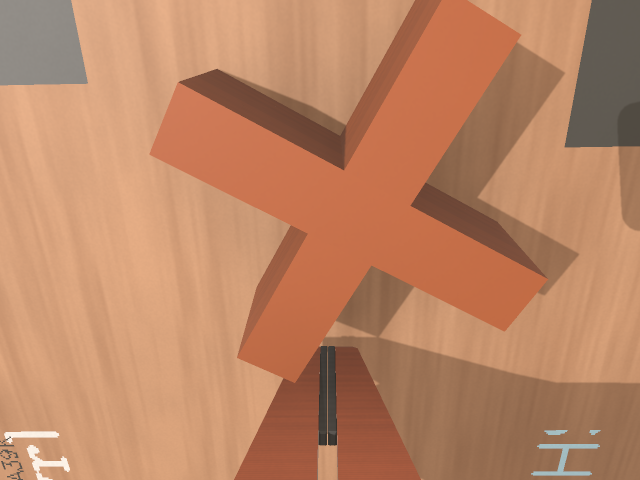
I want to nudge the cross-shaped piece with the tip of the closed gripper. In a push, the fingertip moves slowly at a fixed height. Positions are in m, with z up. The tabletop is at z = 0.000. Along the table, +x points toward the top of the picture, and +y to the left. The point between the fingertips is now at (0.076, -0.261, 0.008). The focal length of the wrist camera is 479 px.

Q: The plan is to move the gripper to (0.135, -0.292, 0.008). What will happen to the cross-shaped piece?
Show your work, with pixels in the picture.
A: The push goes from (327, 351) to (466, 144).
In the picture, it goes mostly up.
The center of mass is at (354, 194). Projected to the push's height, it's at (352, 183).
The push's line passes right of the center of mass.
Pushing up, right of the center of mass, turns it counterclockwise.
Answer: It slides, and turns counterclockwise by about 25° (seen from above).
